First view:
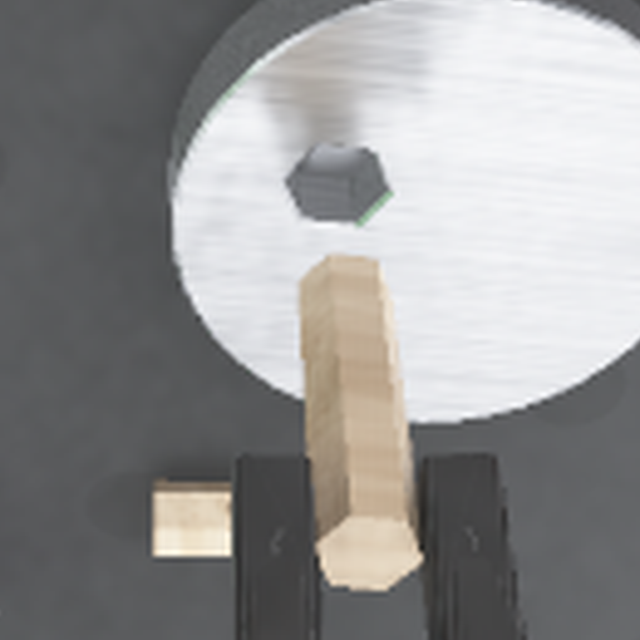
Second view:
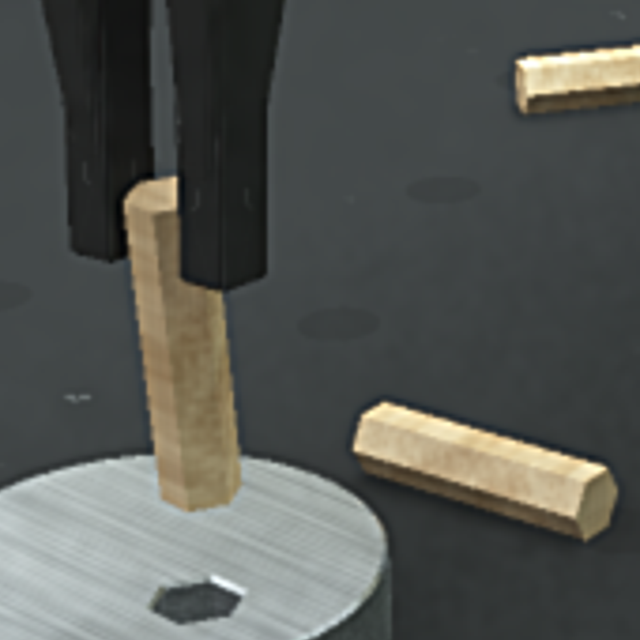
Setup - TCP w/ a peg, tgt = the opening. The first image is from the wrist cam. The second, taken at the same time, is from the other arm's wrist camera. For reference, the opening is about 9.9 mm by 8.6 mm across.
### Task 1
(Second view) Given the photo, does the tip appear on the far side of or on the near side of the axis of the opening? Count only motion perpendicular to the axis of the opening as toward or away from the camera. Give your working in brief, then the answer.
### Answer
The second view: tip at [201, 491], opening at [196, 599]
The first view: tip at [344, 289], opening at [337, 188]
Let g be the gap along the axis, d the offset away from the second view's camera, and s the offset to the right in the second view
s ≈ 1.6 mm
In the second view it looks 11.0 mm out along the axis: 0.88 g + 0.47 d = 11.0
In the first view it looks -0.5 mm across the axis (right is positive): 0.56 d - 0.83 s = -0.5
Solving: g = 11.7 mm, d = 1.5 mm
Answer: far side
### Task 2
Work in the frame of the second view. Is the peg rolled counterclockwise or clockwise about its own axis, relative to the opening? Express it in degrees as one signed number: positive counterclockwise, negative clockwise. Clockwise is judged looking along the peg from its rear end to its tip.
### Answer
-2
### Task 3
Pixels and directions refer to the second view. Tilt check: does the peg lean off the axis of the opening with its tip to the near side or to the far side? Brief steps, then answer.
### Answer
If it were straight, the peg would be seen about 64° from end-on
It's seen about 61° from end-on
Its rear end leans 64 - 61 = 3° to the near side, so its tip points to the far side
Answer: far side
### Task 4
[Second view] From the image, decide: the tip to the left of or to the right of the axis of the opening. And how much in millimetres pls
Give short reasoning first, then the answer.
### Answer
Tip at [201, 491], opening at [196, 599]
Gap along the axis ≈ 11.6 mm
Pushed straight in, it lands at [211, 591]
Its miss has a component of 15.4 px right
Scale that way ≈ 9.54 px/mm
Offset = 15.4 / 9.54 = 1.6 mm
Answer: 1.6 mm right
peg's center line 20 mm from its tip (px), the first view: [358, 441]
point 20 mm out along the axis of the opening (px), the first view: [355, 333]
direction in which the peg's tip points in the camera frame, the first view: [0.02, -0.59, 0.81]
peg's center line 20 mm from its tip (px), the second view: [181, 314]
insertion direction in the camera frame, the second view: [0.04, 0.83, 0.55]
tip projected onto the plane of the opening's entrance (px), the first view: [334, 207]
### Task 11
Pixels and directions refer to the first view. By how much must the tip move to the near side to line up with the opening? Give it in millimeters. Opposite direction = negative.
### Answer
+2.2
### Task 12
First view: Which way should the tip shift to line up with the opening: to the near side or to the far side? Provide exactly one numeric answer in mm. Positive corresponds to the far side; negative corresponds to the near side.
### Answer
-2.2
